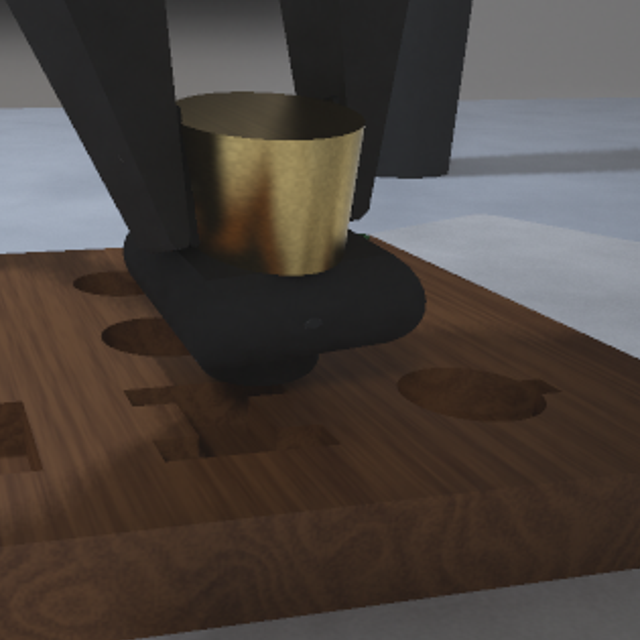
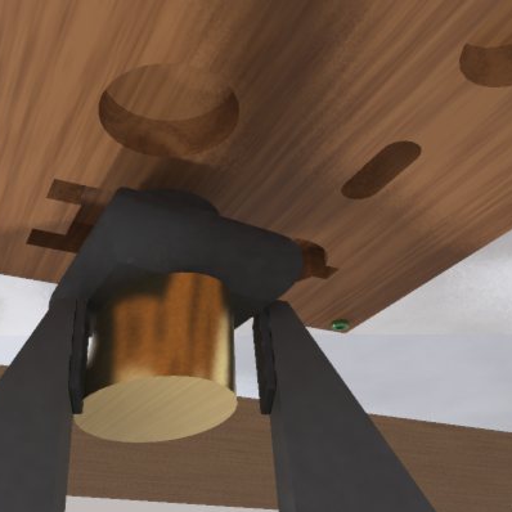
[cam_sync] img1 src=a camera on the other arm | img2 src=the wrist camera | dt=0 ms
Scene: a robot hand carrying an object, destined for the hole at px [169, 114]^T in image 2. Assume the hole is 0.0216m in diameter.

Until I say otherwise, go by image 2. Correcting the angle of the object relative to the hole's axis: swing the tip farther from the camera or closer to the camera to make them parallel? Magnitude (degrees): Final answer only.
Farther, 1°
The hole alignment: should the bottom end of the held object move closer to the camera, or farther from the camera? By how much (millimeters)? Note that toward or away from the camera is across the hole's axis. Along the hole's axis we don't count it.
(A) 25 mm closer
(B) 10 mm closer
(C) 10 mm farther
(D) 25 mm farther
A
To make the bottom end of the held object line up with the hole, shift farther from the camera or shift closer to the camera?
Closer
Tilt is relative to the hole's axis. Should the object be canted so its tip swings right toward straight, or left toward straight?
Left
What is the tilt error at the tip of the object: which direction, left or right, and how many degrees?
Right, 5°
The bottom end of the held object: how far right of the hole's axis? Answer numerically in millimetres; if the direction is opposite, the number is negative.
0
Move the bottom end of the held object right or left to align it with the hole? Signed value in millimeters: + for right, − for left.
0
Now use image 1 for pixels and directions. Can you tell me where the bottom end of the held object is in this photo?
(257, 361)
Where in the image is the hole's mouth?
(161, 335)
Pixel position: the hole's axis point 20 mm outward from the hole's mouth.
(163, 224)
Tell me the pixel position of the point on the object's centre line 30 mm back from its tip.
(257, 167)
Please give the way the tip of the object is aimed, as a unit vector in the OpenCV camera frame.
[0.07, 0.89, 0.45]
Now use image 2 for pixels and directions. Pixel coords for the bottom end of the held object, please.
(171, 216)
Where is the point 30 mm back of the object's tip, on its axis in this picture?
(154, 371)
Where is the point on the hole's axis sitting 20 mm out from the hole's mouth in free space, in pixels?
(168, 228)
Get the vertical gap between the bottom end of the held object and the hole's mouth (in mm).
3 mm
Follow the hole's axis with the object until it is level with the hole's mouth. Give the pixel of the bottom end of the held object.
(171, 203)
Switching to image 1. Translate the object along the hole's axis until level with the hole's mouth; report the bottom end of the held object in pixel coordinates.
(255, 377)
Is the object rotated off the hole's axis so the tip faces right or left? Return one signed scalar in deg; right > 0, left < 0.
4
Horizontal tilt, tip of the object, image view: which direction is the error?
Right
